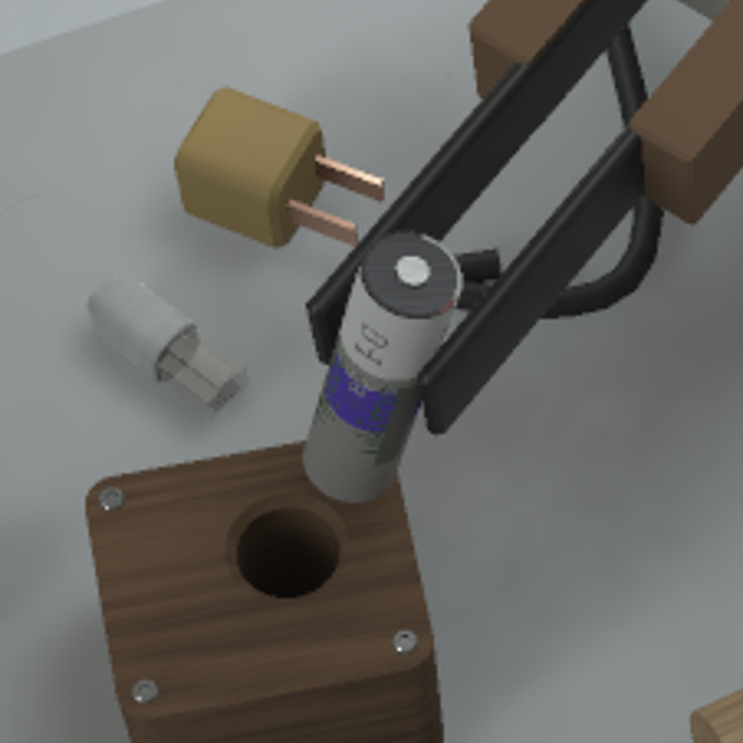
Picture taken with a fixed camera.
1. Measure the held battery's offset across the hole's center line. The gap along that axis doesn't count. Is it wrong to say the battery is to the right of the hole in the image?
No

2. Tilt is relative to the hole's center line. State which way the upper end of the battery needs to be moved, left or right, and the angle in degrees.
Left, 13.8 degrees

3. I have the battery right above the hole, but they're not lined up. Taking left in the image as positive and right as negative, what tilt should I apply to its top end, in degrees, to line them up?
13.8°

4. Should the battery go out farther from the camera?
No

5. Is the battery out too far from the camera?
Yes

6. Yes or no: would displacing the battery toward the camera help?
Yes
